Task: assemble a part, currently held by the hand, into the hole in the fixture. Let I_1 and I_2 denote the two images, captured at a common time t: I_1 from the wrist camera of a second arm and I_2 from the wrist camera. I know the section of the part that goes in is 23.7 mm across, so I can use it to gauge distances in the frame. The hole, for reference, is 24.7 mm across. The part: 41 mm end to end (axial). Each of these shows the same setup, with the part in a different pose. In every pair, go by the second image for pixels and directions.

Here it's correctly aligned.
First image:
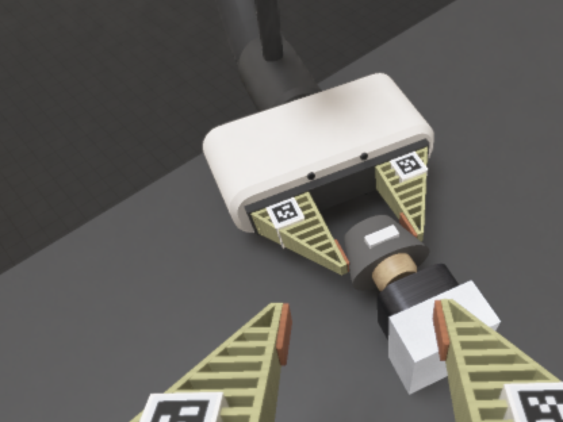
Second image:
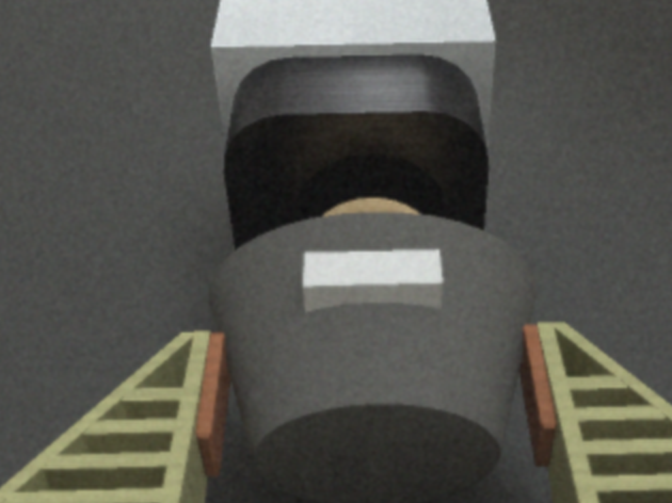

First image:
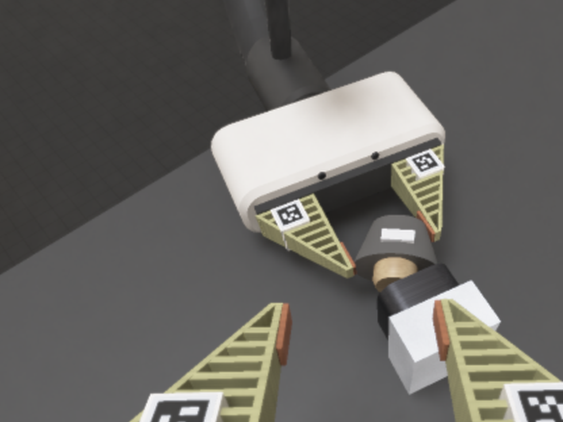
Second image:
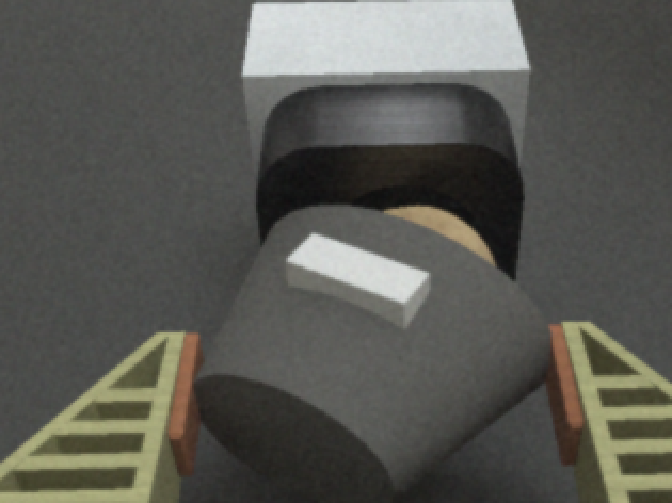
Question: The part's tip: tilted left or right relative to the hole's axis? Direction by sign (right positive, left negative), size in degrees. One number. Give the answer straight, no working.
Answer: 31
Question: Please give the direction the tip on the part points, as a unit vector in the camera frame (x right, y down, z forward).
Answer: [0.49, -0.62, 0.61]

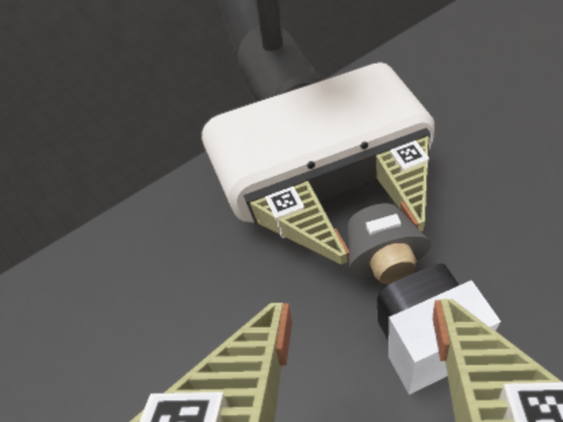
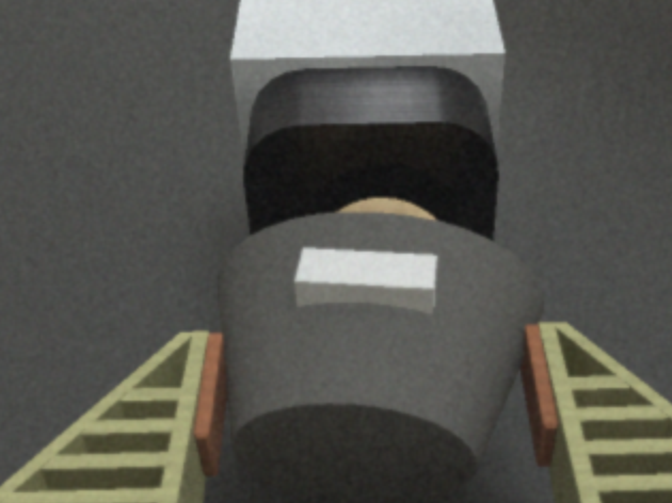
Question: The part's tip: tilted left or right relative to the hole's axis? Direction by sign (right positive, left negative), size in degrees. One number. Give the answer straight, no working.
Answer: 7
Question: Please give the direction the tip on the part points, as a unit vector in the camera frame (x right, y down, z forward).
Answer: [0.10, -0.71, 0.70]
